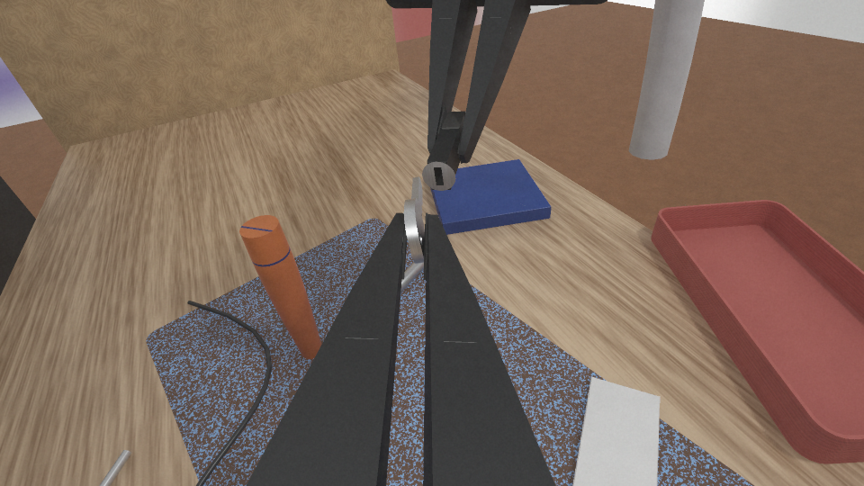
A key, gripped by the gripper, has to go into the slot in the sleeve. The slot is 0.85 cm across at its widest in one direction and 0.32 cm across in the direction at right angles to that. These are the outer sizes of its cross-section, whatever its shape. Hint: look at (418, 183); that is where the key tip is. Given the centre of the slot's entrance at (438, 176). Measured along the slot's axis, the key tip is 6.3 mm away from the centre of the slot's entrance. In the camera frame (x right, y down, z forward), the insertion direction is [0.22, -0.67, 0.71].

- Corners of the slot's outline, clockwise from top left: (433, 167), (441, 167), (443, 185), (436, 185)
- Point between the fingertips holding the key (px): (416, 225)
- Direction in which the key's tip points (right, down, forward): [-0.01, -0.55, 0.84]
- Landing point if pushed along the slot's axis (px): (421, 174)
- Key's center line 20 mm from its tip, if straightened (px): (404, 214)
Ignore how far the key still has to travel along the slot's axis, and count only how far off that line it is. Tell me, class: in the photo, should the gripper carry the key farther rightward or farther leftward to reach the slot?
It should carry it farther rightward.
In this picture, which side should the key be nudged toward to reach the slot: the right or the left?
It should be nudged toward the right.
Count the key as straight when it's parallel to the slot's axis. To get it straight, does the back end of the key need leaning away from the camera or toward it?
Away from the camera
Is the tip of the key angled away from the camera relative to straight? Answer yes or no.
yes
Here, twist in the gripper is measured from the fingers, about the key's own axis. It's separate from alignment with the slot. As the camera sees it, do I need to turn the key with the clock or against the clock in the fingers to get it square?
with
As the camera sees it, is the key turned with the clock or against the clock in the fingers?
against
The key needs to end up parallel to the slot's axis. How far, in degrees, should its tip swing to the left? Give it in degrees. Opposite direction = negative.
-9
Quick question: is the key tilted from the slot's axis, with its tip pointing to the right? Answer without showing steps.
No
